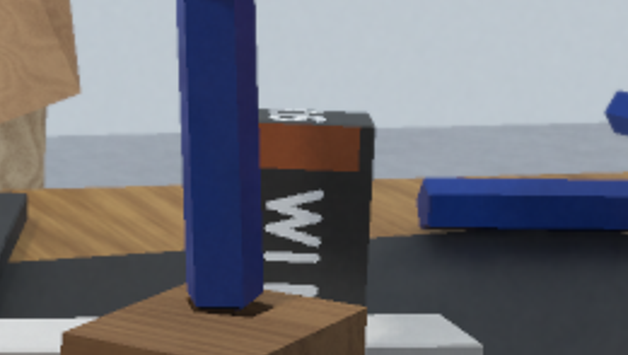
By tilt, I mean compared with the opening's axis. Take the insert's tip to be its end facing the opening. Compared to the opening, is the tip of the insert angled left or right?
Right.
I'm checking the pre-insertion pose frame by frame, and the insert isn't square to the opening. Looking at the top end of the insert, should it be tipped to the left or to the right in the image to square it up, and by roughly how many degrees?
To the right, about 4.3°
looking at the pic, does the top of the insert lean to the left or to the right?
left
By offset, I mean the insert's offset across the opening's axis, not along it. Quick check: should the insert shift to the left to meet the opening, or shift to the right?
It should shift to the right.
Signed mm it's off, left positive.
1.0 mm
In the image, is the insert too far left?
Yes
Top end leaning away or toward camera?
toward
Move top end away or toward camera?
away
